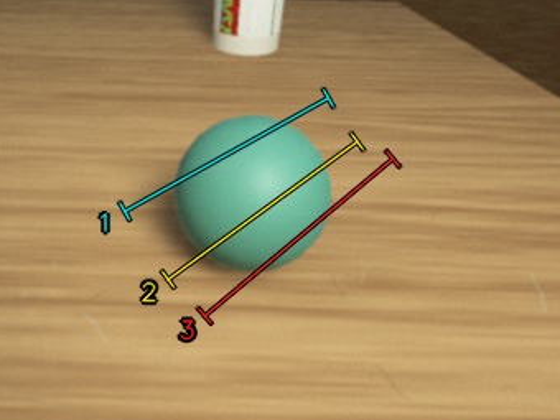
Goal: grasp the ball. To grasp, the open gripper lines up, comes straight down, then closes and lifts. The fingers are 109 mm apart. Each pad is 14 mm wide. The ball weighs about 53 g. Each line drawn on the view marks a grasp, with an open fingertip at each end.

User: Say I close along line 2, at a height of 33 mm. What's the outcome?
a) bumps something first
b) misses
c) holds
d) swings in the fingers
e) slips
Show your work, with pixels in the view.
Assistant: Open fingertips: [168, 279] and [357, 141]
Way in: clear.
The fingers overlap it by 21 mm from their tips.
Width at the pads: 51 mm
Once gripped, the pads press on it about 20° from head-on.
Weight: about 53 g
Center of mass: [250, 192], 13 mm horizontally from the middle of where it's gripped
The pads can hold that.
Answer: c
